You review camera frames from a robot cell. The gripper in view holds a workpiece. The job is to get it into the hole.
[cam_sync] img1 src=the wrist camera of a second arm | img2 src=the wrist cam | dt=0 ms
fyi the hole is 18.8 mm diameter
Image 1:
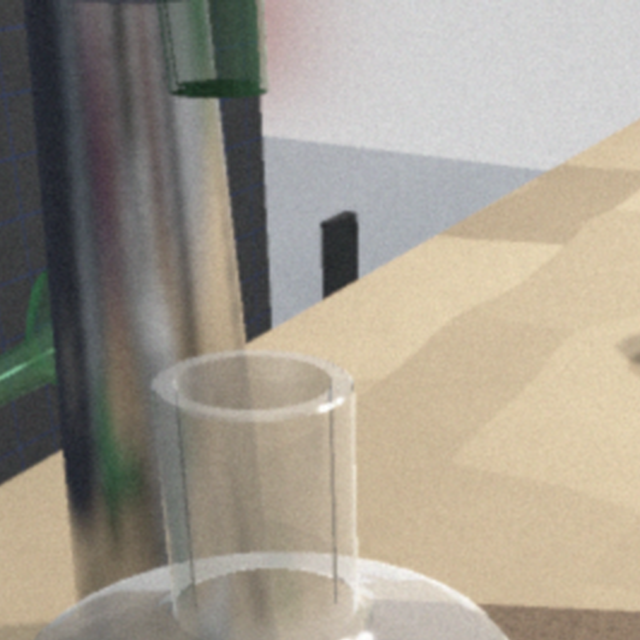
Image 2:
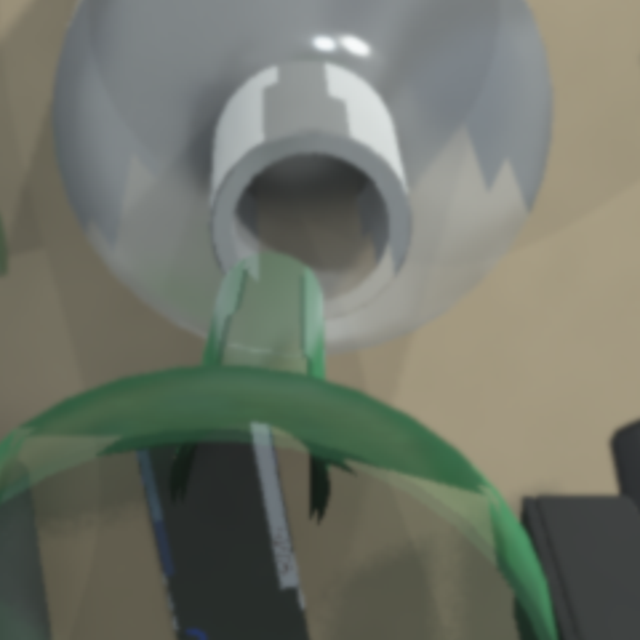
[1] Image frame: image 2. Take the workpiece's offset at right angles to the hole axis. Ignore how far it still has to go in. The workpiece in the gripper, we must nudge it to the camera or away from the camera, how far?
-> Away from the camera, 3.6 mm.
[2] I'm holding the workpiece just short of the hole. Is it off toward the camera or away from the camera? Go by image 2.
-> It's off toward the camera.
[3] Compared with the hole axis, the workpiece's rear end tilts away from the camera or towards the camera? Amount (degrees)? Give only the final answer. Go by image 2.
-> towards, 0.6 degrees
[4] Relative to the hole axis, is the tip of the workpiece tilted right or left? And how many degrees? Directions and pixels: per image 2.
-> right, 2.7 degrees
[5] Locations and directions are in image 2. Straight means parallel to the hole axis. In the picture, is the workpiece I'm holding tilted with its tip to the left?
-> No
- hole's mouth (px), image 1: (253, 381)
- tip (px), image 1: (219, 92)
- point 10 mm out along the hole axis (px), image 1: (248, 299)
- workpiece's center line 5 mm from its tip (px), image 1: (214, 42)
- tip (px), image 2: (270, 301)
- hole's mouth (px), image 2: (311, 228)
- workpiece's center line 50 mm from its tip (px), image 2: (245, 528)
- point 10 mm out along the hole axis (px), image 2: (313, 258)
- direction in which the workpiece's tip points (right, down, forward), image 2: [0.03, -0.43, 0.90]
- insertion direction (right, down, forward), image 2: [-0.02, -0.44, 0.90]
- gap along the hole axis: 31.6 mm
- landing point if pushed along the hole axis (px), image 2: (268, 202)
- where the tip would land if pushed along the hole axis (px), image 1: (237, 365)
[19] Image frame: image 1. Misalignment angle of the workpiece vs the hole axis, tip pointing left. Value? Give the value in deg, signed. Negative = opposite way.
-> -1.9
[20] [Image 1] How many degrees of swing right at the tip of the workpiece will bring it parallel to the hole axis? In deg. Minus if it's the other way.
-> -1.9
